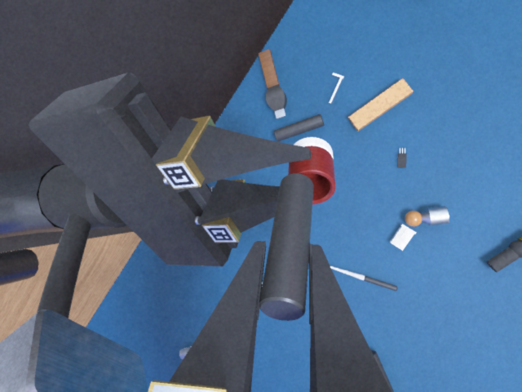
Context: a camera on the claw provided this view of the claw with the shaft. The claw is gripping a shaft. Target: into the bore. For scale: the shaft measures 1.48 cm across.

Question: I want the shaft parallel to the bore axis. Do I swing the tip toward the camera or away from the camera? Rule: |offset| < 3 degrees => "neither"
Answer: neither

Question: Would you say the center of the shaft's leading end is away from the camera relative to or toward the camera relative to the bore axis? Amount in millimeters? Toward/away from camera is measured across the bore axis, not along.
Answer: 6.9 mm toward

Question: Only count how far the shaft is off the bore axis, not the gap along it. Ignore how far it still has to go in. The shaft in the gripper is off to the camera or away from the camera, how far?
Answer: To the camera, 6.9 mm.

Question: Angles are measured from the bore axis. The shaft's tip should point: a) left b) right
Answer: a
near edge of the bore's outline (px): (311, 174)
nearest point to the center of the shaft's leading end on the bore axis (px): (311, 196)
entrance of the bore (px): (311, 188)
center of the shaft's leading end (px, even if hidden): (296, 185)
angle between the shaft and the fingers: 4 degrees
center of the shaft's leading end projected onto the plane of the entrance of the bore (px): (297, 177)
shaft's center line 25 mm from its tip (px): (291, 228)
